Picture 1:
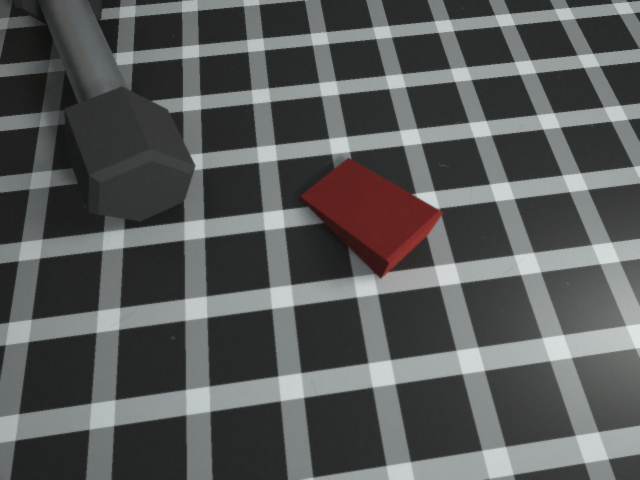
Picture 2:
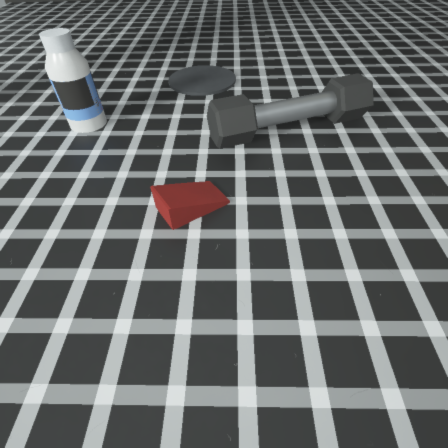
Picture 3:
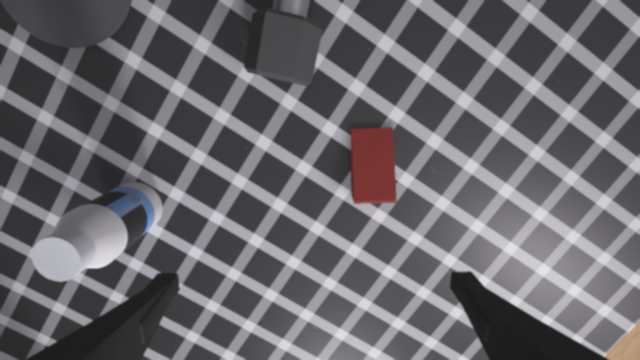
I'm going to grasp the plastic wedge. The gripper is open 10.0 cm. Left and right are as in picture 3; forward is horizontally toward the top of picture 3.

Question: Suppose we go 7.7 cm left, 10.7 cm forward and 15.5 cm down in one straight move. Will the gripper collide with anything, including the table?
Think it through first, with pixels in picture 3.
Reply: Path of the gripper's tip: [315, 280] to [207, 32]
Height above the table: 17.0 cm to 1.5 cm
After 16.7 cm, a finger hits the dumbbell at [298, 52].
Answer: Yes.
